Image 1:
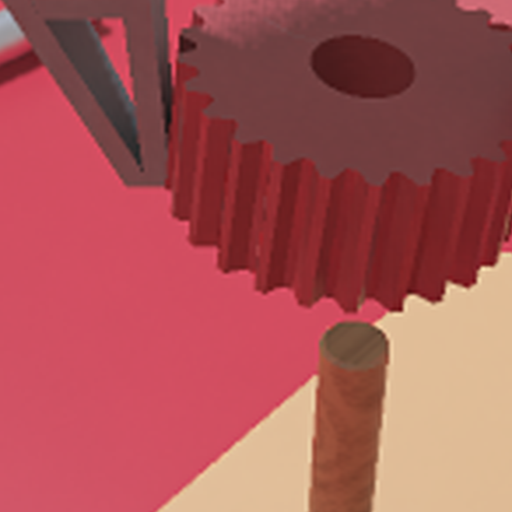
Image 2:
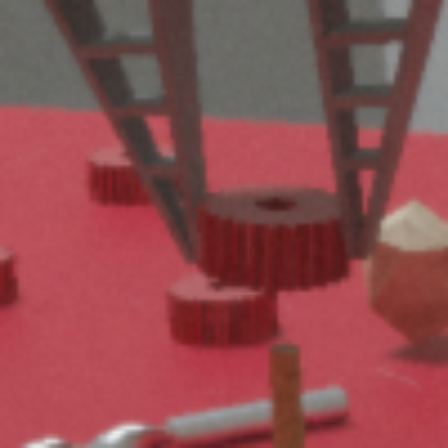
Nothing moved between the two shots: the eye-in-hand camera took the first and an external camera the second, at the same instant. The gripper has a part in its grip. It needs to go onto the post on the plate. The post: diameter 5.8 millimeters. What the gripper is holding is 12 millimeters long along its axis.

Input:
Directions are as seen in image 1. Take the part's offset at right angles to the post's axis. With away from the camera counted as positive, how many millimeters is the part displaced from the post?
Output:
3 mm
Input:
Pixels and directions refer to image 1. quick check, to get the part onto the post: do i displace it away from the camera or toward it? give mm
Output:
toward the camera, 3 mm
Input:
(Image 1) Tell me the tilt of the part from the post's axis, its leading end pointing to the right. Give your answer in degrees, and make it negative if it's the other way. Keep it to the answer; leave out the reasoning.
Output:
-5
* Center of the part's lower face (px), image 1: [340, 191]
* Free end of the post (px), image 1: [355, 342]
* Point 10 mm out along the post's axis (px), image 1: [363, 250]
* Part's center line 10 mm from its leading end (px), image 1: [358, 88]
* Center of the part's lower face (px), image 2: [275, 269]
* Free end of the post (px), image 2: [284, 347]
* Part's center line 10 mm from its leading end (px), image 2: [276, 215]
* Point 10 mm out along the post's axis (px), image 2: [281, 293]
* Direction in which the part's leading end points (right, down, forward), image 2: [-0.02, 0.94, 0.34]
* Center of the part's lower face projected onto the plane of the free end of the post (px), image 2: [279, 342]
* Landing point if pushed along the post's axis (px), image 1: [330, 317]
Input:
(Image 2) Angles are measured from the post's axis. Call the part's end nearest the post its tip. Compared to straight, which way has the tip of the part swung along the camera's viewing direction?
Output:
Away from the camera
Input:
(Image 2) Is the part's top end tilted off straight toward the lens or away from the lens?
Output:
Toward the lens, 2 degrees.
